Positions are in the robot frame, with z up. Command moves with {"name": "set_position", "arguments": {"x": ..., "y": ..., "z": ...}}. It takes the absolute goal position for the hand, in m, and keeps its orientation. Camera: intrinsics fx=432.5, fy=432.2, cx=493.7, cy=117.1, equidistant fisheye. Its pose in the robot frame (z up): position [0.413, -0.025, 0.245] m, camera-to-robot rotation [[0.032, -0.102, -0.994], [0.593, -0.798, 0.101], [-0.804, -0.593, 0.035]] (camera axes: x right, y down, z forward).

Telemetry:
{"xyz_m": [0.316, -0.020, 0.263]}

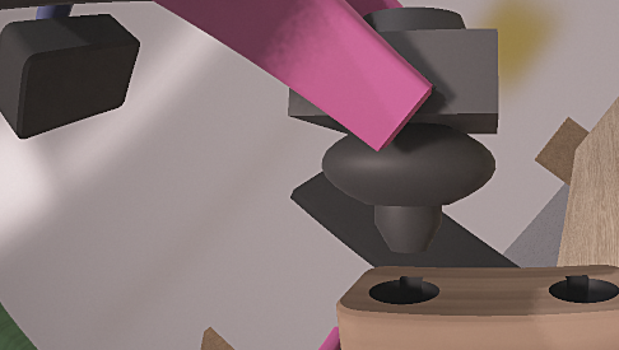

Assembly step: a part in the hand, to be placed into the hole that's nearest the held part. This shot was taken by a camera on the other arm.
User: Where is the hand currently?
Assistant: [0.316, -0.020, 0.263]
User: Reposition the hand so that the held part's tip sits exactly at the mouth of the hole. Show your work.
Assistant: Now at [0.316, -0.020, 0.263]
Move by [-0.006, -0.011, -0.005]
x: 0.316 - 0.006 = 0.310
y: -0.020 - 0.011 = -0.031
z: 0.263 - 0.005 = 0.258
So: {"name": "set_position", "arguments": {"x": 0.310, "y": -0.031, "z": 0.258}}
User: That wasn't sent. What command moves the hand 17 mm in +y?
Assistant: {"name": "set_position", "arguments": {"x": 0.316, "y": -0.003, "z": 0.263}}
